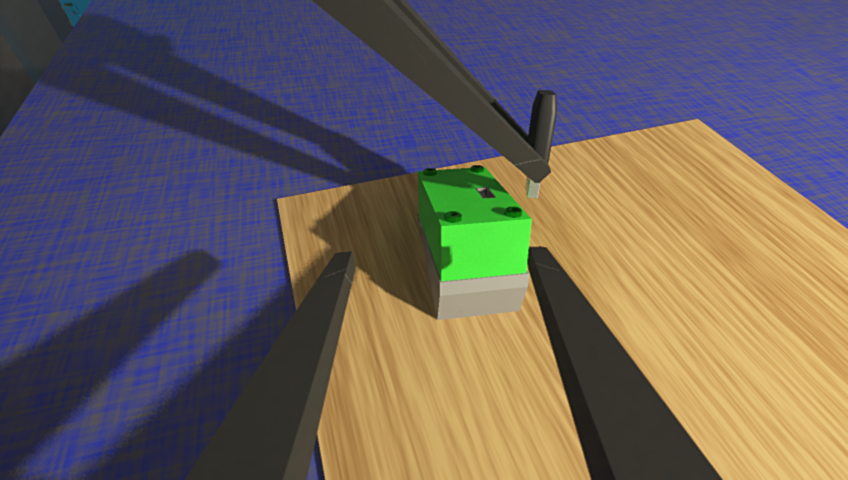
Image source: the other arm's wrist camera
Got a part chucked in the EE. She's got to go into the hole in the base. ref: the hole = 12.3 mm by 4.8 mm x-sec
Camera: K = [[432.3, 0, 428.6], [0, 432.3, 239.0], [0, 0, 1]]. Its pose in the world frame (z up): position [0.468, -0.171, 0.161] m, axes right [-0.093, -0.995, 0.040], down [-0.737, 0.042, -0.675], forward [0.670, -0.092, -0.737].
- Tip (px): (531, 193)
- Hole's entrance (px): (485, 192)
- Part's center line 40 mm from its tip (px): (546, 97)
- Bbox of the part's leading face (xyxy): [524, 188, 537, 198]
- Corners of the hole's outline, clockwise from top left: (476, 188), (487, 187), (494, 197), (483, 198)
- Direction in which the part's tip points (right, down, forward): [-0.04, 0.89, 0.45]

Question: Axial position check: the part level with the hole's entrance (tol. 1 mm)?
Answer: Yes
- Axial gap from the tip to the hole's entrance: 0.3 mm
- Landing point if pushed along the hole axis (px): (531, 194)

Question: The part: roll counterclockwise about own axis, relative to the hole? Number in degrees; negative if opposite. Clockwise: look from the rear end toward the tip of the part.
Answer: -16

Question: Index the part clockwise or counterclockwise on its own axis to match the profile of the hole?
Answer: Counterclockwise

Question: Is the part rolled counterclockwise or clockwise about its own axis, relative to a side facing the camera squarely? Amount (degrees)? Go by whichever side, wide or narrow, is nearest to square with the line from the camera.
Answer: Counterclockwise, 8°

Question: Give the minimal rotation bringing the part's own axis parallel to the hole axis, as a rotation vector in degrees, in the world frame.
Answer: [-3, 0, 1]

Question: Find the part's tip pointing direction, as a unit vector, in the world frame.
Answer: [-0.35, 0.03, -0.94]

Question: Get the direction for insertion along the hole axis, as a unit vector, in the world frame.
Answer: [-0.35, -0.02, -0.94]

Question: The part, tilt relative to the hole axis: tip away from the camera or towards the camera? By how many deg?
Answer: Towards, 1°

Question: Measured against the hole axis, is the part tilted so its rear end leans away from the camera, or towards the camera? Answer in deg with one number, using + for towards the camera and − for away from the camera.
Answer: -1
